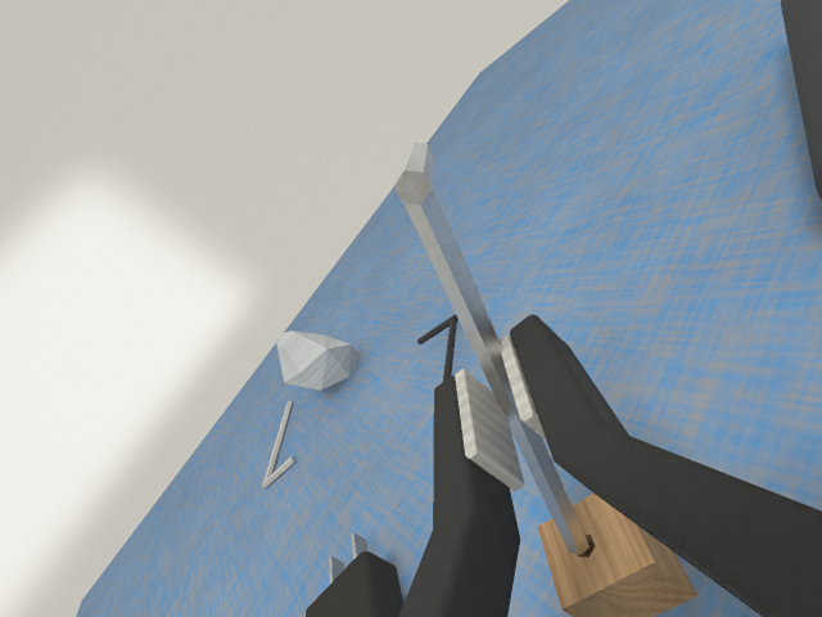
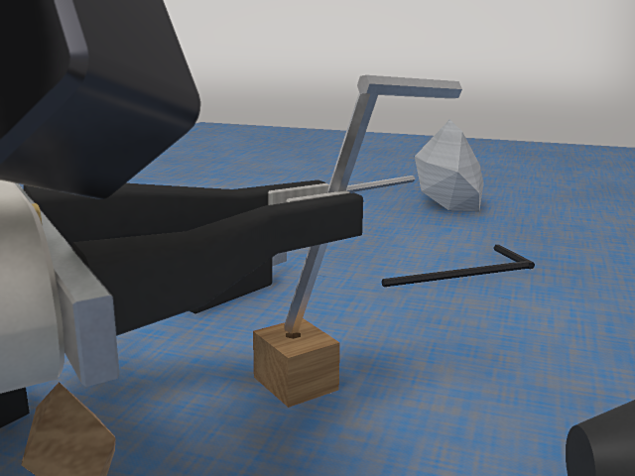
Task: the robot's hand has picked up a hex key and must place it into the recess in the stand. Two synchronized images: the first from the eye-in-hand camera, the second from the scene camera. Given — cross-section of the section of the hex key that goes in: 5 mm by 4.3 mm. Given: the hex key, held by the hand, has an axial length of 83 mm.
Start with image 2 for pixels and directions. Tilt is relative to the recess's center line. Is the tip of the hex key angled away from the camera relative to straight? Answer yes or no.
yes
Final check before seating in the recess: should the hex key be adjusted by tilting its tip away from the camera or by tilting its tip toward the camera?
It should be adjusted by tilting its tip 16° toward the camera.
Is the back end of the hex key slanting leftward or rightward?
It slants rightward.
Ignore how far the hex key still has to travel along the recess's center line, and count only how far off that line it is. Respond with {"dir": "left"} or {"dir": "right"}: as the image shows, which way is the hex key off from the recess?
{"dir": "left"}
